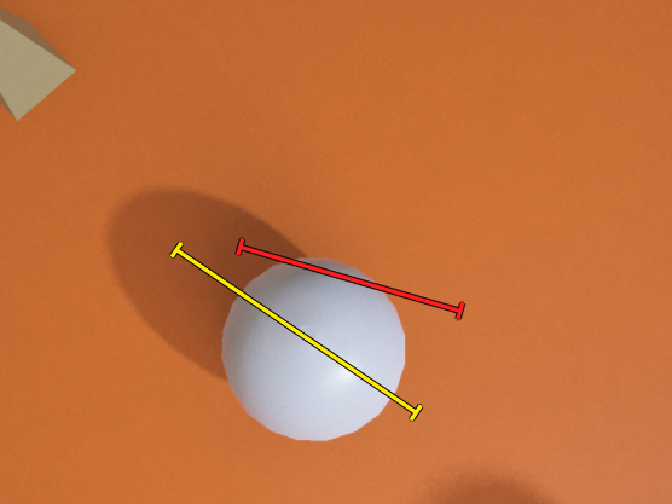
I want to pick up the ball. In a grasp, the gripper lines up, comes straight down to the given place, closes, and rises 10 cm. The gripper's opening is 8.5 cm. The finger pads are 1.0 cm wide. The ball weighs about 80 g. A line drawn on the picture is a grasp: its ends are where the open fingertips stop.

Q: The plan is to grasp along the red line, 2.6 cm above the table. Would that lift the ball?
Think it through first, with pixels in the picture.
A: Open fingertips: [240, 247] and [460, 311]
Way in: clear.
The fingers overlap it by 2.5 cm from their tips.
They meet a corner or a slope.
That's too steep for friction to hold.
Answer: No
